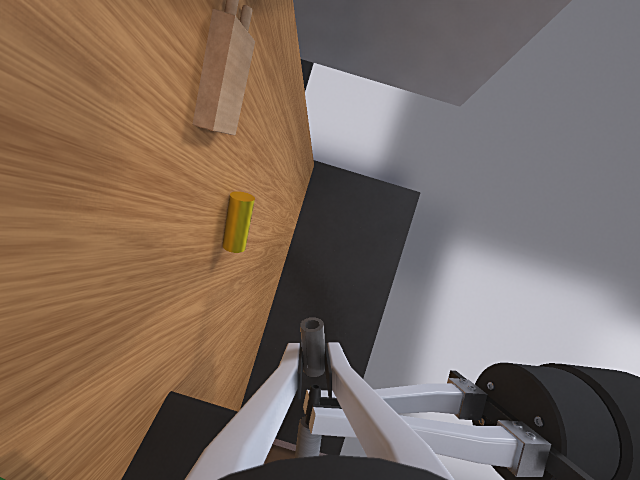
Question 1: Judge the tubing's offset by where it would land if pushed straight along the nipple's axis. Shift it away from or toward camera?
Away

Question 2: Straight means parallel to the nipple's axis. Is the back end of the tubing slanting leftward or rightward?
It slants leftward.

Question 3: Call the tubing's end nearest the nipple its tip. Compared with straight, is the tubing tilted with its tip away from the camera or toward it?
It's tilted with its tip away from the camera.

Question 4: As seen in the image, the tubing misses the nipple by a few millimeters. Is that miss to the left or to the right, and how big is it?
To the left, 1.8 mm

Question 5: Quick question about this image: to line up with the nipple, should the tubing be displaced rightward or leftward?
It should be displaced rightward.

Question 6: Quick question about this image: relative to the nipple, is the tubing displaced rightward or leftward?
It's displaced leftward.
